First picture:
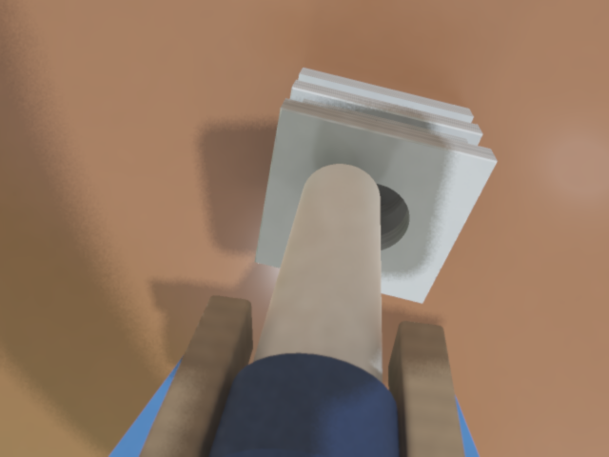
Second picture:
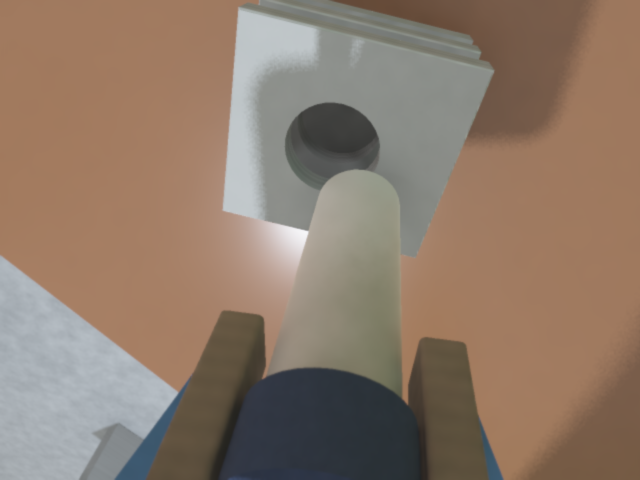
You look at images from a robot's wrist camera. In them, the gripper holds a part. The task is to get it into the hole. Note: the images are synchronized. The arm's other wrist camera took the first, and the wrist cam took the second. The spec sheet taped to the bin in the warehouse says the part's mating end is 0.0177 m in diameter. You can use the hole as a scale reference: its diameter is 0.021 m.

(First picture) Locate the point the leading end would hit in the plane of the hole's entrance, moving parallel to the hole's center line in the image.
(342, 184)

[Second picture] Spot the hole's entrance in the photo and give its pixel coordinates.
(331, 150)

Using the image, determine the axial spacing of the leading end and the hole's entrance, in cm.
0.6 cm

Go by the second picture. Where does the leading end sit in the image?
(358, 204)

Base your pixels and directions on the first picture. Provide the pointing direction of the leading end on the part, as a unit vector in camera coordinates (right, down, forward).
[0.14, -0.57, 0.81]

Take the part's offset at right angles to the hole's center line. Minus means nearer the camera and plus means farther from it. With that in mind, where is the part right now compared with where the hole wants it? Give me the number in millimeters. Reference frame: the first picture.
-10 mm

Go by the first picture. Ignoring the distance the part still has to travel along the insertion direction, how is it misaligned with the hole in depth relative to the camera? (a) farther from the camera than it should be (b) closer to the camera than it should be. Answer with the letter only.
b

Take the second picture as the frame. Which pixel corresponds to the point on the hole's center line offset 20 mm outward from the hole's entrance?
(318, 194)

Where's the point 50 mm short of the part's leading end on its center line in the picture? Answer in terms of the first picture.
(314, 388)

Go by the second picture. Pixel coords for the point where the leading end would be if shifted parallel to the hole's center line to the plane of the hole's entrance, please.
(360, 191)

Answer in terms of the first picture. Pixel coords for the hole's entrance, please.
(367, 219)

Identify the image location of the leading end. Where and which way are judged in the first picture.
(340, 196)

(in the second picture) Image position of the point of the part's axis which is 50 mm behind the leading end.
(331, 405)

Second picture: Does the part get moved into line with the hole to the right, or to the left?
left

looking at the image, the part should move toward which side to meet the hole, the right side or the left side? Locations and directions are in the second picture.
the left side
